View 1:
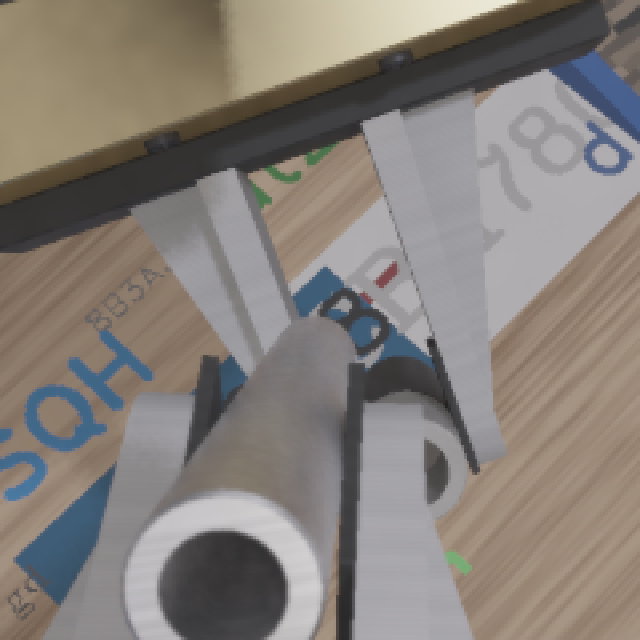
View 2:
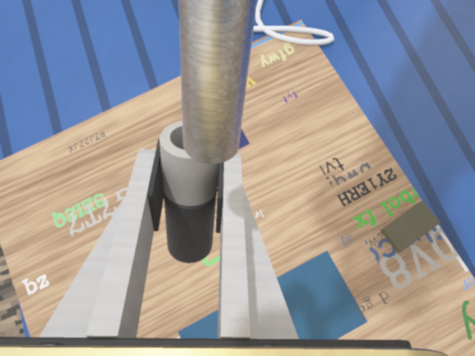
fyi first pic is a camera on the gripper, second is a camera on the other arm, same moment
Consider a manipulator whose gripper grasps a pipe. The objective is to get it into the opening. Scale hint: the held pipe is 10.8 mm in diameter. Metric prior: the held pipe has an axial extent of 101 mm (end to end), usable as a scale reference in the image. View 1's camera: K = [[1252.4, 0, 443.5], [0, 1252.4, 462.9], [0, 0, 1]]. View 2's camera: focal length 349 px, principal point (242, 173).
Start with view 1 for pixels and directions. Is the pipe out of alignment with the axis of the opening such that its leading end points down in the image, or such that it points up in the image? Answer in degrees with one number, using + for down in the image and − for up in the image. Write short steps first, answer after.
Leading end at (315, 357)
50 mm back along its center line: (289, 423)
If it were straight, that would be at (296, 456)
The difference has a component of 32.7 px up in the image
At about 10.49 px/mm, that's 32.7 / 10.49 = 3.1 mm
Its tail end leans asin(3.1 / 50) = 4° that way, so its leading end points down in the image
So: 4
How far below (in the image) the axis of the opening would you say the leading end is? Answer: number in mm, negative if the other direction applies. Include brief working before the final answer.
Leading end at (315, 357), opening at (411, 473)
Gap along the axis ≈ 17.9 mm
Pushed straight in, it lands at (319, 334)
Its miss has a component of 140.0 px up in the image
Scale that way ≈ 6.62 px/mm
Offset = 140.0 / 6.62 = 21.1 mm
So: -21.1
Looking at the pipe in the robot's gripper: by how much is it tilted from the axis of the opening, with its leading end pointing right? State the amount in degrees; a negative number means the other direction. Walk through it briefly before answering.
Leading end at (315, 357)
50 mm back along its center line: (289, 423)
If it were straight, that would be at (296, 456)
The difference has a component of 6.1 px left
At about 10.87 px/mm, that's 6.1 / 10.87 = 0.6 mm
Its tail end leans asin(0.6 / 50) = 1° that way, so its leading end points right
So: 1
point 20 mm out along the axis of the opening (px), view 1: (417, 514)
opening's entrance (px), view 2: (190, 137)
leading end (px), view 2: (211, 143)
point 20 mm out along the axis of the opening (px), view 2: (191, 71)
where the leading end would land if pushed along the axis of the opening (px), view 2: (207, 204)
